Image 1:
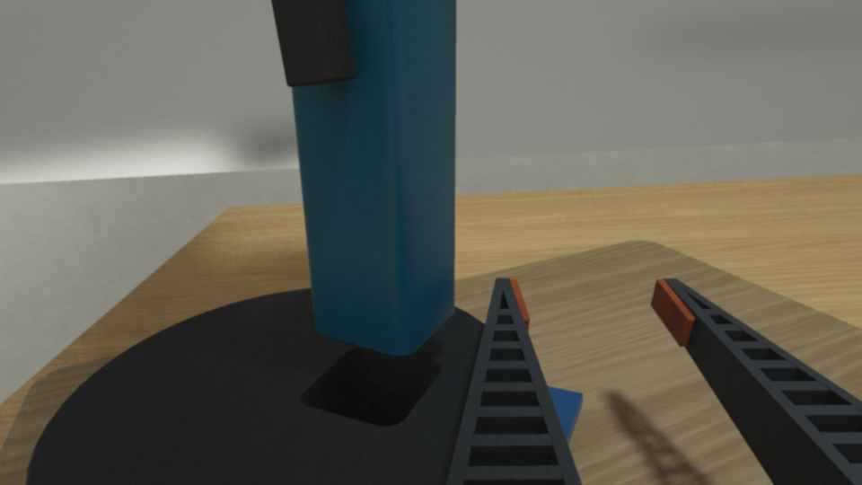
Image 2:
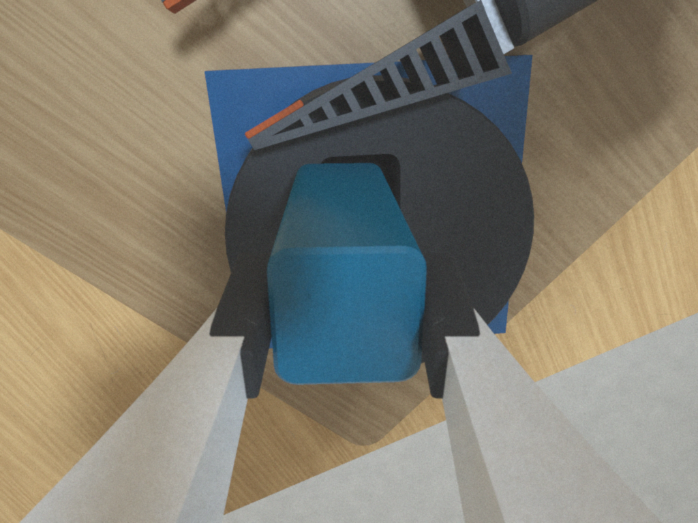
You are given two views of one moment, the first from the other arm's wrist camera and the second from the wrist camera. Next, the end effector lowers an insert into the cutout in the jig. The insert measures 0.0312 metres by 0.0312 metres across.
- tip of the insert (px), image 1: [387, 321]
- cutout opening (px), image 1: [373, 381]
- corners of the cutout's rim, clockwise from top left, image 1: [292, 402], [355, 344], [447, 363], [396, 430]
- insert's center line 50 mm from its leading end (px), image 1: [379, 145]
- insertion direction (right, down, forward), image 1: [0.06, 0.93, 0.36]
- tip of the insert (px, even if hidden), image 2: [339, 205]
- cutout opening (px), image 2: [360, 195]
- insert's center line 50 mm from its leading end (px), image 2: [343, 252]
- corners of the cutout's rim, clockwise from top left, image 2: [318, 157], [400, 153], [400, 229], [323, 234]
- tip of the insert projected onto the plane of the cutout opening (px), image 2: [338, 193]
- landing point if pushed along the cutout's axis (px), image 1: [391, 366]
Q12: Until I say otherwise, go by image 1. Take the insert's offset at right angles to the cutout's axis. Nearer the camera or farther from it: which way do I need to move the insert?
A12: Nearer the camera.
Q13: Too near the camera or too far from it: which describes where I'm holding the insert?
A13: Too far from it.
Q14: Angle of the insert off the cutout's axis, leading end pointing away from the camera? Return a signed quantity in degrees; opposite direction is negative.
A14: 1
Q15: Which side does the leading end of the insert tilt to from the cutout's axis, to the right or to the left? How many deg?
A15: left, 2°
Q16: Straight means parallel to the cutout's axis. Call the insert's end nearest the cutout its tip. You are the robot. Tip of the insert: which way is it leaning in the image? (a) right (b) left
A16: b
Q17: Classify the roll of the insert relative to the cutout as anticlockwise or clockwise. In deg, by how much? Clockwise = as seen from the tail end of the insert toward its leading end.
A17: clockwise, 2°
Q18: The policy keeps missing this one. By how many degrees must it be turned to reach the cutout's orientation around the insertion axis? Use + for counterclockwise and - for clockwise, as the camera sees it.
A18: 2°
